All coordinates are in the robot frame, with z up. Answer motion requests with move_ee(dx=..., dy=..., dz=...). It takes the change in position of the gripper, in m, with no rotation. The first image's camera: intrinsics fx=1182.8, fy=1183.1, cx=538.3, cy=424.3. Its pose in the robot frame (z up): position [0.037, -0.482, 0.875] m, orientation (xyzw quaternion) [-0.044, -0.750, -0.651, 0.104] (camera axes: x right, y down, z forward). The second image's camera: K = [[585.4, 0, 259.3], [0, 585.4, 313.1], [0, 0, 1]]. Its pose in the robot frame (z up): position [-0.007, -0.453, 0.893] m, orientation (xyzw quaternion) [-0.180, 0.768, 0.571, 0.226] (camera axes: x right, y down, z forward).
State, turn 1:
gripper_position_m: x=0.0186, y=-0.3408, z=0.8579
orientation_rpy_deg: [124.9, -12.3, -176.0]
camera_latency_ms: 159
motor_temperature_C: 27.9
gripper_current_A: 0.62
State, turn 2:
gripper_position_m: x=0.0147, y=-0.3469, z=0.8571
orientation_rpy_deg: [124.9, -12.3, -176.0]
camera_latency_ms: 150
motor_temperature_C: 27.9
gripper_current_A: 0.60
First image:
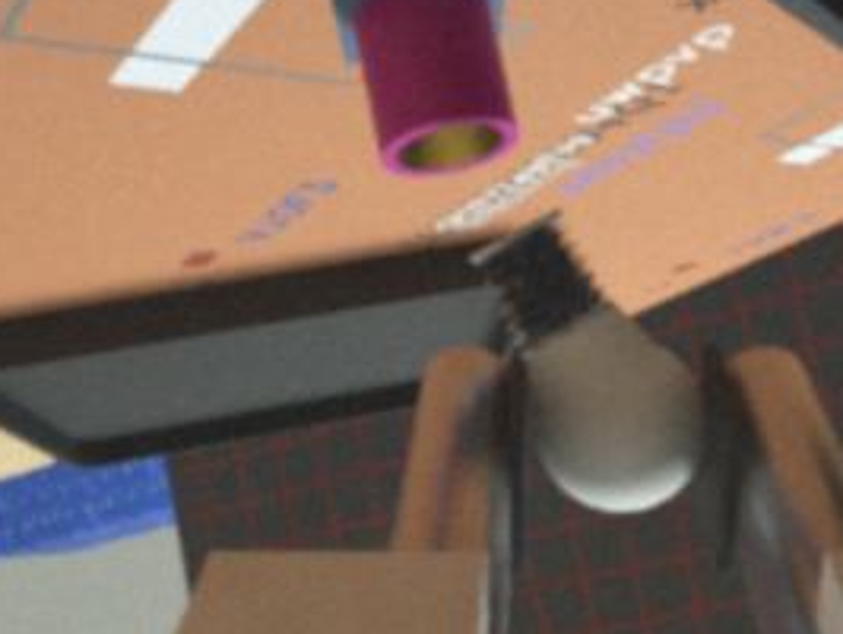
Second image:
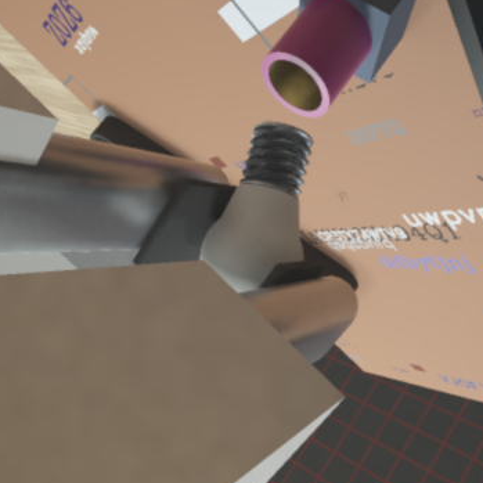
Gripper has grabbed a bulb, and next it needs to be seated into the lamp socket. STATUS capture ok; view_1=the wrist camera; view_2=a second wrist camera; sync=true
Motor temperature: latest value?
27.9 C

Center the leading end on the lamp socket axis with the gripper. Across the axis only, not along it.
move_ee(dx=0.0047, dy=0.0020, dz=0.0000)

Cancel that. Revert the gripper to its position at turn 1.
move_ee(dx=0.0039, dy=0.0061, dz=0.0008)
